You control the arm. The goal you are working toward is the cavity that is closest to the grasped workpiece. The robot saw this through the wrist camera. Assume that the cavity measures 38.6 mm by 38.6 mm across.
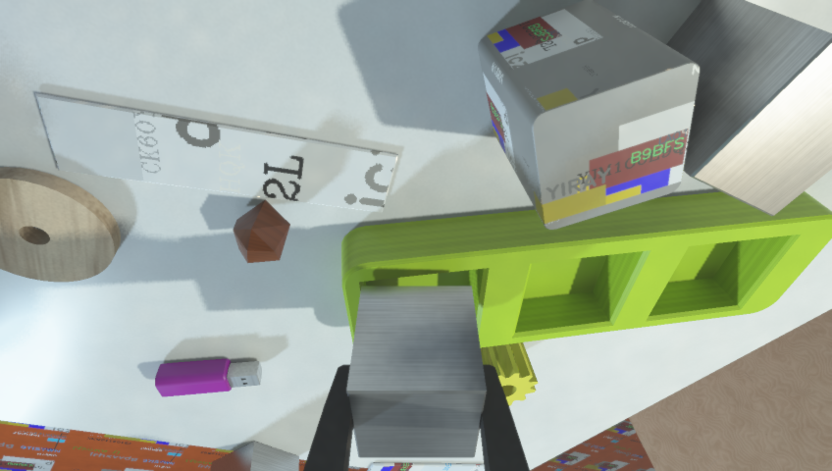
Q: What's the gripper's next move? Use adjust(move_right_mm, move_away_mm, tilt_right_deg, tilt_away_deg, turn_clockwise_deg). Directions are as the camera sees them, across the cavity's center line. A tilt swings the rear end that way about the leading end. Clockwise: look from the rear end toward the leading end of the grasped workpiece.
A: adjust(3.1, 4.7, 7, 5, -1)

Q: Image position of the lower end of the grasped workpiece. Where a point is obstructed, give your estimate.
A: (416, 321)

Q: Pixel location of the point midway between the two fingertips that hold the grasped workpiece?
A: (416, 368)

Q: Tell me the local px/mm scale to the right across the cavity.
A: 2.9

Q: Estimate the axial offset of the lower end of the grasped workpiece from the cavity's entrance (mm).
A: 5.3 mm

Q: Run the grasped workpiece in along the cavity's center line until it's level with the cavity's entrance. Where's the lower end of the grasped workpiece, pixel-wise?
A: (414, 308)

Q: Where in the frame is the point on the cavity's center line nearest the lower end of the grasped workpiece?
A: (427, 328)
